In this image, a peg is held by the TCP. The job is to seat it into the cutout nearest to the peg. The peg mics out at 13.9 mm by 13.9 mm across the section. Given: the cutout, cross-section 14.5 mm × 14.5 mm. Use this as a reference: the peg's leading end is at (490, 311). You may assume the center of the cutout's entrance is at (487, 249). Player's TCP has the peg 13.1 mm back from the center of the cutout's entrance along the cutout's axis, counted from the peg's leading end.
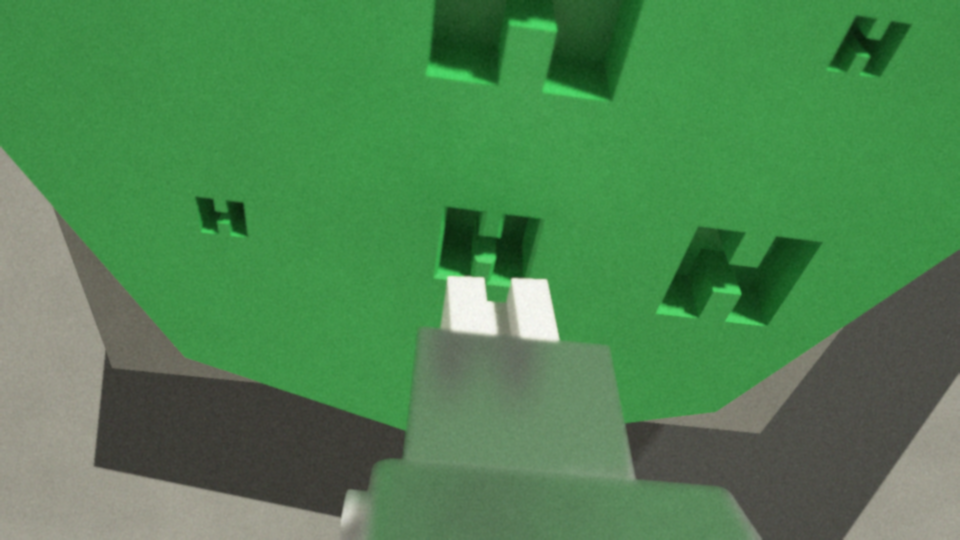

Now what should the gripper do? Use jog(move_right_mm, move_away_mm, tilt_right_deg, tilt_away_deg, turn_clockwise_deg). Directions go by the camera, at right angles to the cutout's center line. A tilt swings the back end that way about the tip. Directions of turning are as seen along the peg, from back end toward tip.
jog(-0.7, -0.1, -6, -1, 1)

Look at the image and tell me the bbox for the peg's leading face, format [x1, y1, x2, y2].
[440, 277, 544, 341]

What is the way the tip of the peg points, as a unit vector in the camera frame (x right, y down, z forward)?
[-0.09, -0.71, 0.69]

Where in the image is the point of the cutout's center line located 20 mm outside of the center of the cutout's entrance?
(485, 347)

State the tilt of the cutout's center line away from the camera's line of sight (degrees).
43

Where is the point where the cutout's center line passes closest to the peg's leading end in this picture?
(485, 310)

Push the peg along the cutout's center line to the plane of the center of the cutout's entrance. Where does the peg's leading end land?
(491, 250)
